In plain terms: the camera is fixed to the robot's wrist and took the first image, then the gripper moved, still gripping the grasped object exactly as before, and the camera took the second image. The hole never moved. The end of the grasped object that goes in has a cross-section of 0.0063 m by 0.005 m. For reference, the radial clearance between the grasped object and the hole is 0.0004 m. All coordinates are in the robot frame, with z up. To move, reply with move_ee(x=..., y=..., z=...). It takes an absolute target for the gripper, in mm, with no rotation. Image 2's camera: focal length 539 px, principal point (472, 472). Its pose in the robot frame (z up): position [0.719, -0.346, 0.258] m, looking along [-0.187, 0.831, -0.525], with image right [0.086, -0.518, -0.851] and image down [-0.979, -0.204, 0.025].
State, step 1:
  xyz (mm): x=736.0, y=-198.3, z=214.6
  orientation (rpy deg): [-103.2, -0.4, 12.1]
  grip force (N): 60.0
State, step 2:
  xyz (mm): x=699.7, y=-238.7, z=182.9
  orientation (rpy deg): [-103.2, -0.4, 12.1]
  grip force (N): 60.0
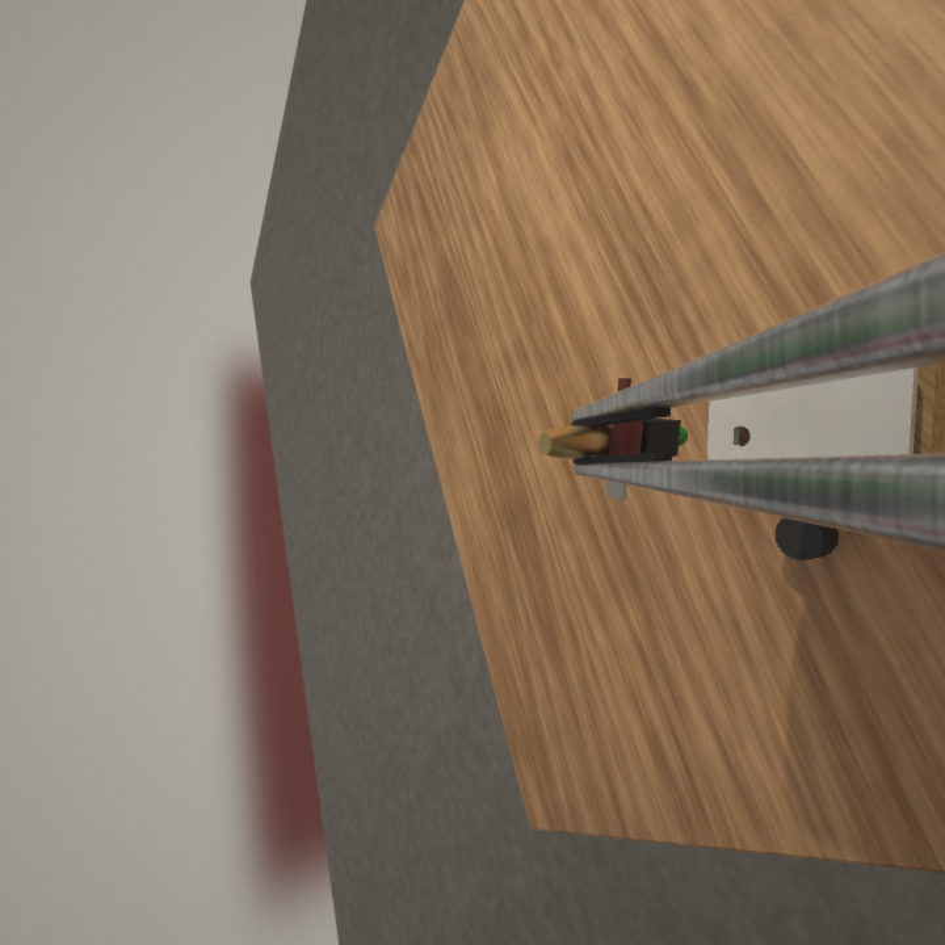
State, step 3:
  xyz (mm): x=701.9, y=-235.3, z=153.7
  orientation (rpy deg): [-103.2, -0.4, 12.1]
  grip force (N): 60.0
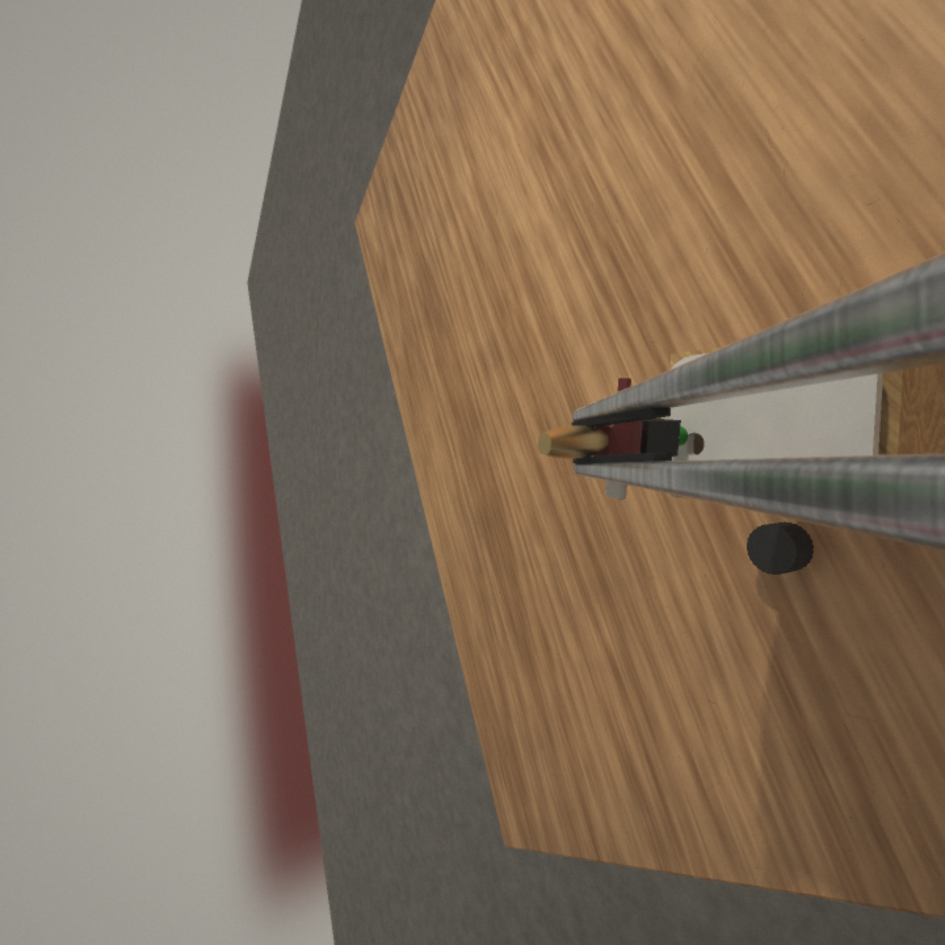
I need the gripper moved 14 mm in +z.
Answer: move_ee(x=701.9, y=-235.3, z=167.7)
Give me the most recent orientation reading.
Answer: [-103.2, -0.4, 12.1]
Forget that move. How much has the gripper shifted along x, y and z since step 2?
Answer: x=2.2, y=3.4, z=-29.2
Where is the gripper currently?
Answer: x=701.9, y=-235.3, z=153.7
